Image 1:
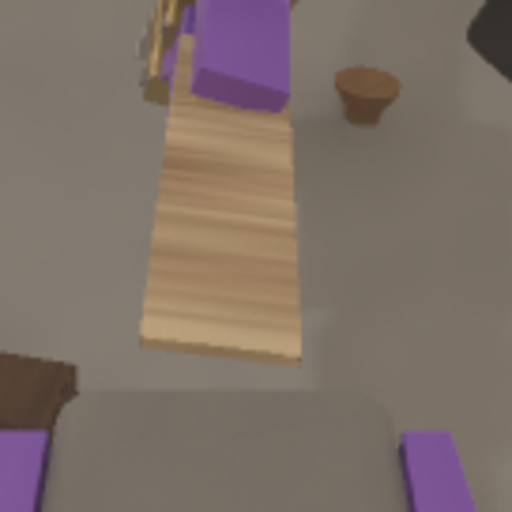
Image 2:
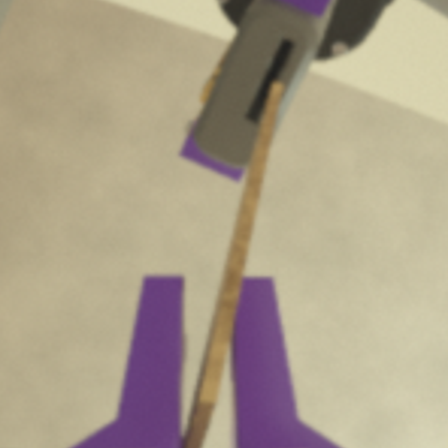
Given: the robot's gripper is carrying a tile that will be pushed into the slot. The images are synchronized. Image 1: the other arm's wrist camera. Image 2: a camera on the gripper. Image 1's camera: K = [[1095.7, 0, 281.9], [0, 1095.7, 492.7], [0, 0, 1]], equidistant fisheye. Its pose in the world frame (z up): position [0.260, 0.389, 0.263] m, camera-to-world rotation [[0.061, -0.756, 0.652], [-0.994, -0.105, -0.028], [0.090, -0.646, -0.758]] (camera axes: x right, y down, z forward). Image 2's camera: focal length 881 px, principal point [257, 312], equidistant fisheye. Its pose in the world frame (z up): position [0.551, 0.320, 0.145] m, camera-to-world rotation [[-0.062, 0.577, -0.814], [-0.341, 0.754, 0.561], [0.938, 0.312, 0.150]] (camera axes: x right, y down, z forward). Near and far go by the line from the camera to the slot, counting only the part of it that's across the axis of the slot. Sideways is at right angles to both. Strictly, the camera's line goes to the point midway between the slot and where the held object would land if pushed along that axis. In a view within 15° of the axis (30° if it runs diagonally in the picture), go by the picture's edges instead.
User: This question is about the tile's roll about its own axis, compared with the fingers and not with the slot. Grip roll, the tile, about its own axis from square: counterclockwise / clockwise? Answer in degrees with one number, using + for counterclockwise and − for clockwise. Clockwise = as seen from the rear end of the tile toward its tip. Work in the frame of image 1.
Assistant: -12
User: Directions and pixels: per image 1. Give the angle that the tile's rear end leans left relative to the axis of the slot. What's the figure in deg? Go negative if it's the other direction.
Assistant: -1
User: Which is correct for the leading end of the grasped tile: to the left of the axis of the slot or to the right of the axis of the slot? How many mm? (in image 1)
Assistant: left, 5.1 mm
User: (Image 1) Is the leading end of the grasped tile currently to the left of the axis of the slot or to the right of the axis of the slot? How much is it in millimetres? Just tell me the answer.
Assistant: left, 5.1 mm
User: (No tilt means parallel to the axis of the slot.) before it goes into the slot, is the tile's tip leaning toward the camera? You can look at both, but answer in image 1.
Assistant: no
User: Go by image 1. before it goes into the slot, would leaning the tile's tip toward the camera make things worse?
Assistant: no
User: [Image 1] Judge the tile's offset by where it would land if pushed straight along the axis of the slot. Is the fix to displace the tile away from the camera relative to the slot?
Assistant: Yes
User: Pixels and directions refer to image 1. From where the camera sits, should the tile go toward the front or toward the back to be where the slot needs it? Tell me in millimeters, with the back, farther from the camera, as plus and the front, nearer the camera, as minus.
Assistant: +3.6 mm
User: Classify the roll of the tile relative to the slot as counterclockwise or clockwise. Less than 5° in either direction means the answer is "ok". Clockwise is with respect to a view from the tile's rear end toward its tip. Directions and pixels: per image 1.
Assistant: counterclockwise
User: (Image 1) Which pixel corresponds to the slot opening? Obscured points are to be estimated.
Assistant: [259, 420]
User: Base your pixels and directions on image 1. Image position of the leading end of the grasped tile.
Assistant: [220, 352]
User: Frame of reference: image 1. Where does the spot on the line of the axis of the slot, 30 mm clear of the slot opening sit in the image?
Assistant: [255, 293]
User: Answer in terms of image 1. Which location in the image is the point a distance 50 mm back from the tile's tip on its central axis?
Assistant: [227, 161]
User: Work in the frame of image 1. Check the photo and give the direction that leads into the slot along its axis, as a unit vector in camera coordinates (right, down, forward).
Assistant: [0.04, 0.70, -0.72]
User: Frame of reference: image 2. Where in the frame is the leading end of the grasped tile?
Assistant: [265, 125]
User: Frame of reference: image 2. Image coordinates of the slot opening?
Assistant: [268, 82]
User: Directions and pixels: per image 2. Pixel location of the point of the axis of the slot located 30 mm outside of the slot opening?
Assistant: [242, 140]
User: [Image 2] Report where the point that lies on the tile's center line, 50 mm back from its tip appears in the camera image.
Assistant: [236, 252]
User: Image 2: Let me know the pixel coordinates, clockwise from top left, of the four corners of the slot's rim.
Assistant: [282, 38], [294, 44], [255, 124], [243, 119]
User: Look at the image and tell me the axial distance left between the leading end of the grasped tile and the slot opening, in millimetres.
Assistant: 10.2 mm
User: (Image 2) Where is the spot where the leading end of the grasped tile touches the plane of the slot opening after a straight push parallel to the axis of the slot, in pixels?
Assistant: [273, 106]
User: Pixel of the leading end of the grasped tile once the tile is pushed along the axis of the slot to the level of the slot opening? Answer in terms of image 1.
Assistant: [220, 399]
